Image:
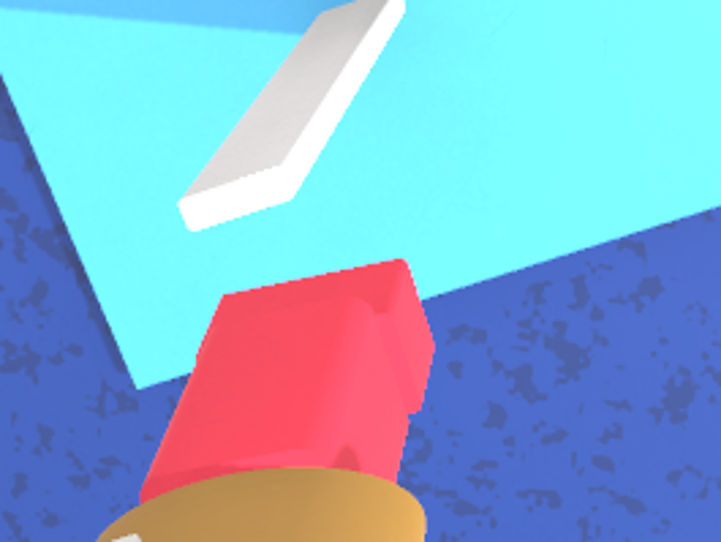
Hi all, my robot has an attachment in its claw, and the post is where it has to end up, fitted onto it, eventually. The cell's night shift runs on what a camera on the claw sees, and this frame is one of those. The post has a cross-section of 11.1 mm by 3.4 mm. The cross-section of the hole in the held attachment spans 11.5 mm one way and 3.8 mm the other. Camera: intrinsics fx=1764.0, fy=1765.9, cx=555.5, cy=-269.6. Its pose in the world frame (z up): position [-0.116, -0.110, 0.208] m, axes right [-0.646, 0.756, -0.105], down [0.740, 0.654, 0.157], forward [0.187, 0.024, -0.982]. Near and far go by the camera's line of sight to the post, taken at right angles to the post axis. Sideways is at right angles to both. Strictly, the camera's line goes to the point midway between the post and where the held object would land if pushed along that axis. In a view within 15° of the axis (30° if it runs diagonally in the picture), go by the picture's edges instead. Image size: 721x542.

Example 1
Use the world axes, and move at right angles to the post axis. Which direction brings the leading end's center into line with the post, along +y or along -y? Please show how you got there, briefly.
Move right ≈ -12.8 mm, along [-0.19, 0.98, 0.00]
Move to the far side ≈ 1.1 mm, along [0.98, 0.19, 0.00]
y: -12.8 × 0.98 + 1.1 × 0.19 = -12.3 mm
Answer: -y

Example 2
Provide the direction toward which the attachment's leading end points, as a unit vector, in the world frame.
[-0.05, -0.10, -0.99]

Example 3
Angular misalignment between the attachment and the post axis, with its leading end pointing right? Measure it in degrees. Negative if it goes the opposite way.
-5

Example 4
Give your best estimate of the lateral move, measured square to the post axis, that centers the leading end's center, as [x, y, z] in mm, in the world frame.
[3.5, -12.3, 0.0]

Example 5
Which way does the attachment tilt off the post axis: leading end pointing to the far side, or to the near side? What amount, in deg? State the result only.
near side, 4°

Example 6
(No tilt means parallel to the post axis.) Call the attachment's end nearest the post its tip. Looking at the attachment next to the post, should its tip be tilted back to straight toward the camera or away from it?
Its tip should be tilted back away from the camera.

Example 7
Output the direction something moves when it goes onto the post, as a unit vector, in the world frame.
[0.00, 0.00, -1.00]

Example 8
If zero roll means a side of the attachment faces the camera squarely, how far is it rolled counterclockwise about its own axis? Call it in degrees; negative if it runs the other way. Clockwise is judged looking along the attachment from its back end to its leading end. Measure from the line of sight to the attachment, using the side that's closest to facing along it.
33

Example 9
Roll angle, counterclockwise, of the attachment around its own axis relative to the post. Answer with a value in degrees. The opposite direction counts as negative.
-6

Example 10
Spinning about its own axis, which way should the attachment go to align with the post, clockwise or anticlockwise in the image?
It should go anticlockwise.
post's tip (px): (235, 199)
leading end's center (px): (328, 321)
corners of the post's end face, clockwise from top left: (176, 200), (282, 165), (295, 198), (189, 233)
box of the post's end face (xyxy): [176, 165, 295, 233]
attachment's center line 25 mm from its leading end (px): (263, 518)
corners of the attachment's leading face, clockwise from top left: (219, 293), (406, 254), (436, 349), (251, 386)
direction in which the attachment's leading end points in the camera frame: [0.07, -0.26, 0.96]
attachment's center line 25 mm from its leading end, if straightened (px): (249, 486)
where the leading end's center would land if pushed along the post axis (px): (358, 258)
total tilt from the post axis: 6°
